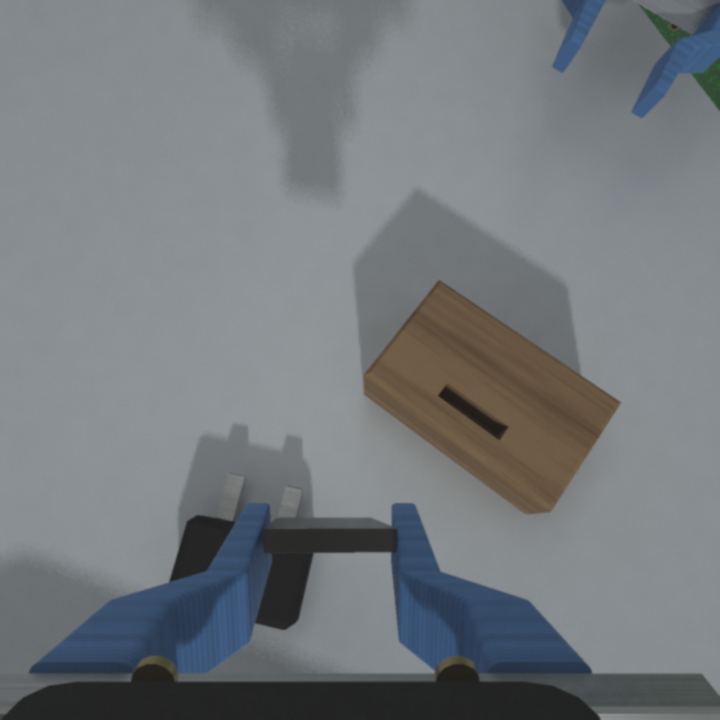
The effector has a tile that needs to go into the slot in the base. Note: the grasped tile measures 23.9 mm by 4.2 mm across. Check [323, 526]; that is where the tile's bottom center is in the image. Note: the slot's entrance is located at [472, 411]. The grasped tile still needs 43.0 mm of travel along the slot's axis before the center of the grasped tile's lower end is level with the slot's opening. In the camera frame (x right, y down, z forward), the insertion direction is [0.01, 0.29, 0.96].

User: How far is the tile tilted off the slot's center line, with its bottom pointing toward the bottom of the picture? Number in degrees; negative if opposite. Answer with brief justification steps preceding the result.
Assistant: Bottom at [323, 526]
30 mm back along its center line: [328, 535]
If it were straight, that would be at [313, 524]
The difference has a component of 10.7 px toward the bottom of the picture
At about 5.22 px/mm, that's 10.7 / 5.22 = 2.0 mm
Its tail end leans asin(2.0 / 30) = 4° that way, so its bottom points toward the top of the picture
Answer: -4

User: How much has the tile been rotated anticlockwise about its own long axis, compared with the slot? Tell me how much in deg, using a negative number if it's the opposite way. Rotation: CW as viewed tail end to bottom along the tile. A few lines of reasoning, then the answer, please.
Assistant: Across its bottom, its midline runs from [275, 526] to [370, 526]
Matched to the slot, that would run from [286, 496] to [361, 556]
So it's rolled about 37° anticlockwise
Answer: 37

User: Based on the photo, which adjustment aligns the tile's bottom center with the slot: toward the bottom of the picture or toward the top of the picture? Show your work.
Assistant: Bottom at [323, 526], slot at [472, 411]
Gap along the axis ≈ 43.0 mm
Pushed straight in, it lands at [332, 527]
Its miss has a component of 115.9 px toward the bottom of the picture
Scale that way ≈ 3.02 px/mm
Offset = 115.9 / 3.02 = 38.4 mm
Answer: up

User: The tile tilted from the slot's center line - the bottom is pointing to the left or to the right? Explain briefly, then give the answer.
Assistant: Bottom at [323, 526]
30 mm back along its center line: [328, 535]
If it were straight, that would be at [313, 524]
The difference has a component of 15.7 px to the right
At about 4.99 px/mm, that's 15.7 / 4.99 = 3.1 mm
Its tail end leans asin(3.1 / 30) = 6° that way, so its bottom points to the left
Answer: left
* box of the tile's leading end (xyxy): [275, 517, 370, 535]
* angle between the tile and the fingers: 26 deg
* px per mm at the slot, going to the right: 2.9
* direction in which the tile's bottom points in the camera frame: [-0.10, 0.23, 0.97]
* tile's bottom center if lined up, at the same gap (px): [502, 378]
